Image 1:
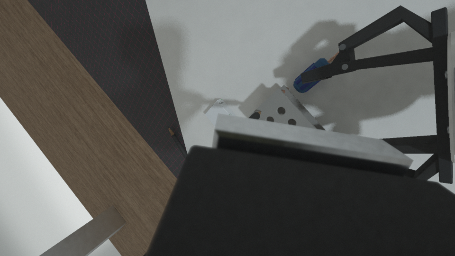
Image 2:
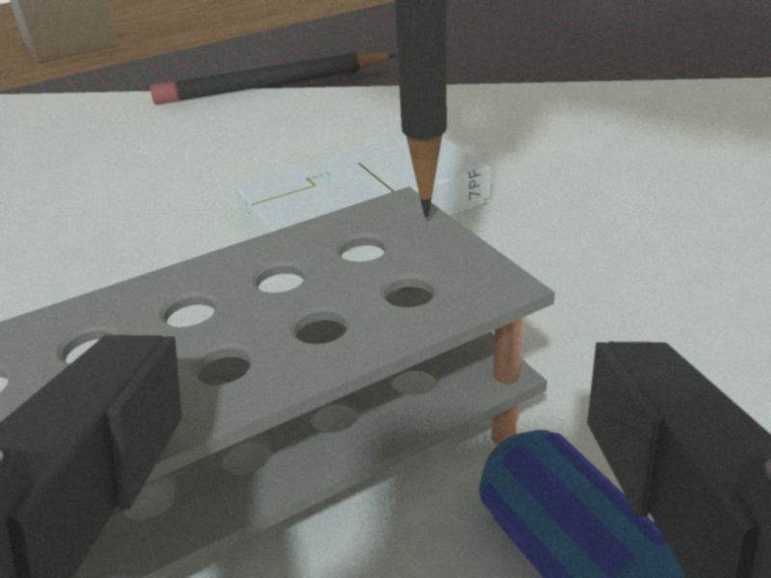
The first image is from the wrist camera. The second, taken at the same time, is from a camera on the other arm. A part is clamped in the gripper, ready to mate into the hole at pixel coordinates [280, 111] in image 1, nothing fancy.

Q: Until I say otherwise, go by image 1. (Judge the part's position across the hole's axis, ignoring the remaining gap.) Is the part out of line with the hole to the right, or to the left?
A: left

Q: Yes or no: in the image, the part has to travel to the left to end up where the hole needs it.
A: No

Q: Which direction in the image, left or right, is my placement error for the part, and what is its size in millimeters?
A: Left, 22.4 mm

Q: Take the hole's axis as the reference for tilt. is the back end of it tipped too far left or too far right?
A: right

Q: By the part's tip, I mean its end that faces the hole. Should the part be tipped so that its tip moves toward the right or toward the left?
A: Its tip should move toward the right.

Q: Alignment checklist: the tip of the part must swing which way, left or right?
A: right

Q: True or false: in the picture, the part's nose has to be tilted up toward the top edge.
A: True

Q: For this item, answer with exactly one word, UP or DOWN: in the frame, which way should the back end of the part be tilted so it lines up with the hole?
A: DOWN

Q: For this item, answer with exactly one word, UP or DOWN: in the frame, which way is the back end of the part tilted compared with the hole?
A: UP
